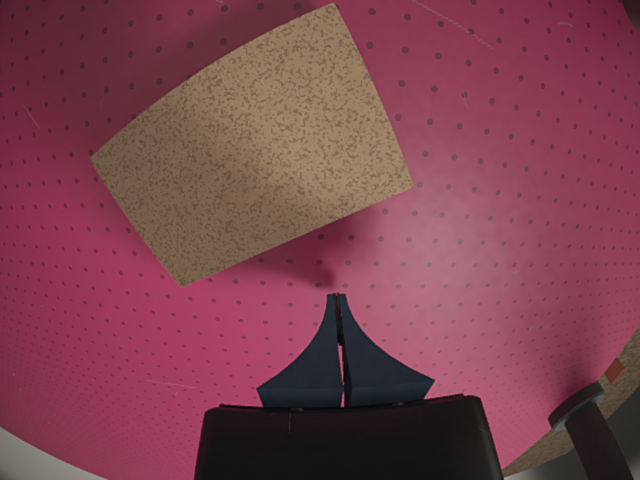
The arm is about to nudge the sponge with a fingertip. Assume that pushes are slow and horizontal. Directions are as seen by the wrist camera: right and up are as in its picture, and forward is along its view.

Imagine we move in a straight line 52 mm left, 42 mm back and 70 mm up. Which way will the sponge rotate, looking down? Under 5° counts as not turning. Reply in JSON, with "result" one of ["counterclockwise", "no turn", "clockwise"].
{"result": "clockwise"}

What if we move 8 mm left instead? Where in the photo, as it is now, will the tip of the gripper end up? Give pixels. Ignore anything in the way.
[318, 298]

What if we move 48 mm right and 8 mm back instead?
[433, 299]
